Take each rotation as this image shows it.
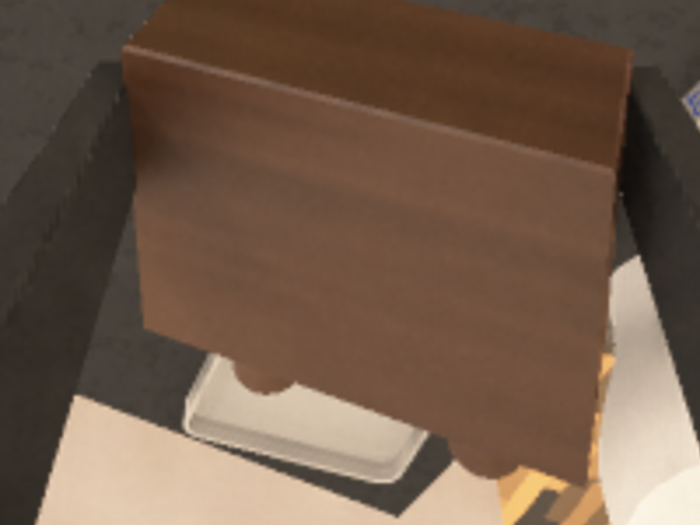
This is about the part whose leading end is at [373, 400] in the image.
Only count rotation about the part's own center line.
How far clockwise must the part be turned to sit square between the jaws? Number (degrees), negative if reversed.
-19
